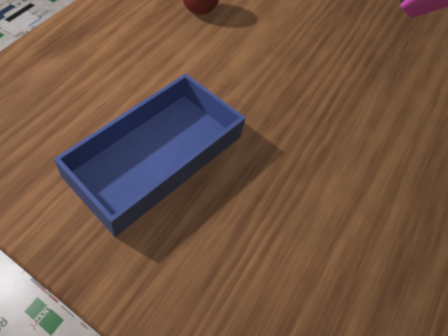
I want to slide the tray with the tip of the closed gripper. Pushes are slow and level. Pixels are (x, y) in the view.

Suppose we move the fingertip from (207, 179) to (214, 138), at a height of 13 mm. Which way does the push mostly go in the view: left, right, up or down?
up

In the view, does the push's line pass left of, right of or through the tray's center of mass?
Right of it

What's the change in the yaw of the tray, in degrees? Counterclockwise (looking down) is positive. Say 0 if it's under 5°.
10
